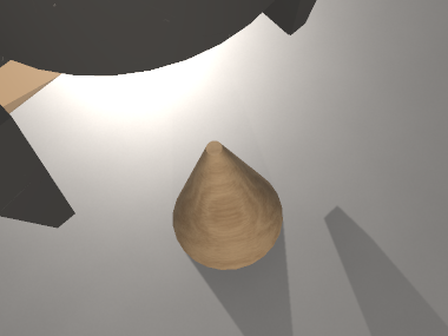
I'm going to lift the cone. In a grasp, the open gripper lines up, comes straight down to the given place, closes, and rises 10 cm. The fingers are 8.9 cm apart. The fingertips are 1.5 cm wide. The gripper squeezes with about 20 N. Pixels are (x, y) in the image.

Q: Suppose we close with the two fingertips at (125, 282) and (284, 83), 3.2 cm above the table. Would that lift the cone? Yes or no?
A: Yes
